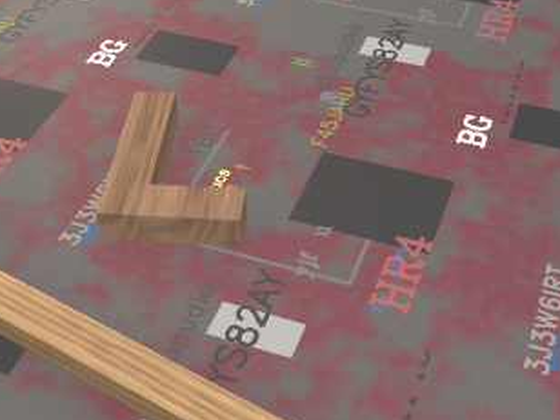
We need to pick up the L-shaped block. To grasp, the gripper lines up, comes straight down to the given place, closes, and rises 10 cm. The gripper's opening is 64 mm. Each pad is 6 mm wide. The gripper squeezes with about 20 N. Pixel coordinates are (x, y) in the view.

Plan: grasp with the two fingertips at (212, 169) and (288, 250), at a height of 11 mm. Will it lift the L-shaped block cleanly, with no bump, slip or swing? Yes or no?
No
